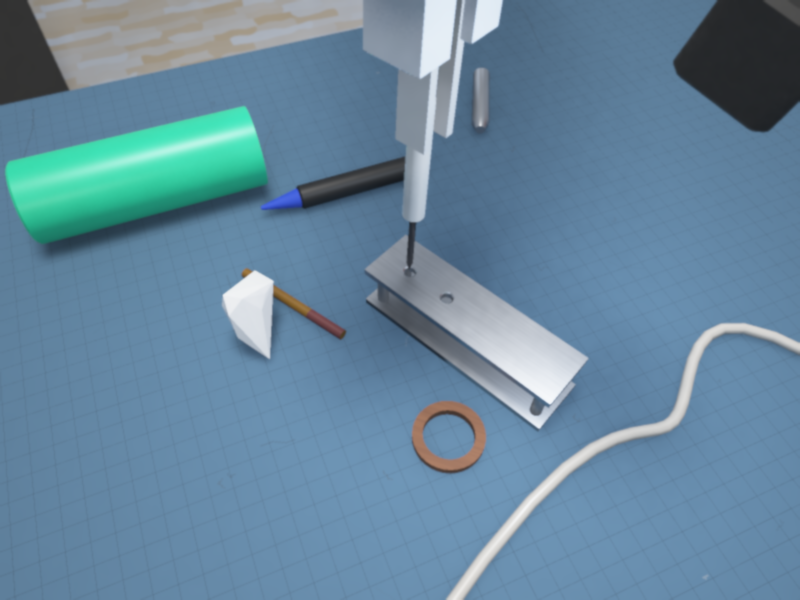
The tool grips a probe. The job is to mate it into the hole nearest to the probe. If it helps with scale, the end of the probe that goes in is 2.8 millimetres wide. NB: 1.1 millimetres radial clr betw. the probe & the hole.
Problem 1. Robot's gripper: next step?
Tilt the probe's top 2° to the near side, pivoting on its tip. Then push it straight in.
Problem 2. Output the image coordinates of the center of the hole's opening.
[409, 271]
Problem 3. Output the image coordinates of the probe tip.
[409, 268]
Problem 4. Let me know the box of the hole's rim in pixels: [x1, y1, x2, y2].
[403, 266, 415, 276]
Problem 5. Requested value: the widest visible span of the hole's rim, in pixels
12 px
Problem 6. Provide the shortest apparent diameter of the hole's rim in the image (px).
9 px
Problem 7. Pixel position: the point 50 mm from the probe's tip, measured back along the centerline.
[416, 177]
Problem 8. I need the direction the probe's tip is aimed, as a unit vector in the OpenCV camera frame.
[-0.04, 0.61, 0.79]
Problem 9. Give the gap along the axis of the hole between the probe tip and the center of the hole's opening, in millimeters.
1.6 mm
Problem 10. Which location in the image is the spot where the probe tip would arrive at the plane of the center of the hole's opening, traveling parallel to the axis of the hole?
[408, 271]
